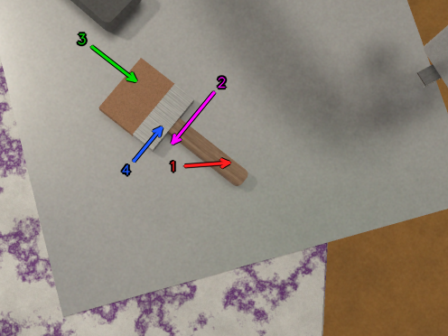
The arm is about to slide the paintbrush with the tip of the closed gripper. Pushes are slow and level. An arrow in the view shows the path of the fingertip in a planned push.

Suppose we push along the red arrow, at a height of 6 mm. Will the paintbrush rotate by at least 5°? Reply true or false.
true
